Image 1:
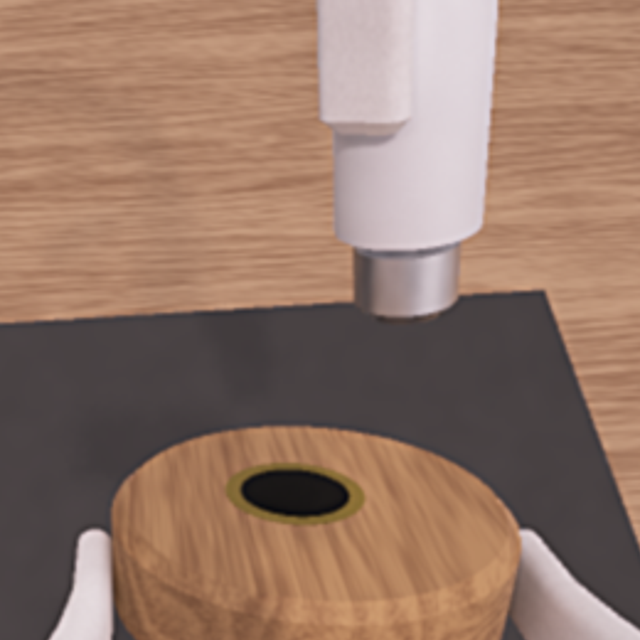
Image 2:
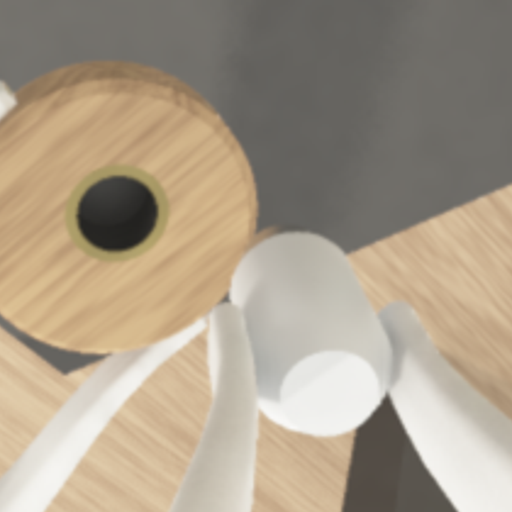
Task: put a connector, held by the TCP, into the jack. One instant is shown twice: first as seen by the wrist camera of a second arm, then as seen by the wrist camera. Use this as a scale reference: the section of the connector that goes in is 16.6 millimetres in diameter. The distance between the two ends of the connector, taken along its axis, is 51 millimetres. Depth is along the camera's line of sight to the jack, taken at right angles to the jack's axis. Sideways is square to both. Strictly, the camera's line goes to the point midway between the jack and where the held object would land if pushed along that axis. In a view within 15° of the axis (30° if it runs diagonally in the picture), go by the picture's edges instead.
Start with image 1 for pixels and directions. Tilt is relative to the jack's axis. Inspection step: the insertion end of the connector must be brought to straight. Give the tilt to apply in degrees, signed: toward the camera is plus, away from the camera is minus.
6°
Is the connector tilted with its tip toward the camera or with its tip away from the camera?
It's tilted 6° with its tip away from the camera.
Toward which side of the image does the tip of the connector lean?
Right
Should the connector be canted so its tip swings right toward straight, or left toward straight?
Left
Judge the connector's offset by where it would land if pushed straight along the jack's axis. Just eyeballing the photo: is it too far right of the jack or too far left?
It's too far right.
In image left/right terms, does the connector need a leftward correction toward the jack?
Yes
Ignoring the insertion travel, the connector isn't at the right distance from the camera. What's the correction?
Bring it closer to the camera.
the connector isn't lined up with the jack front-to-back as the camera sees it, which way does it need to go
forward, toward the camera
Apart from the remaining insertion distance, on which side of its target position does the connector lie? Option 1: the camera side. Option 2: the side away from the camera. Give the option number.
2
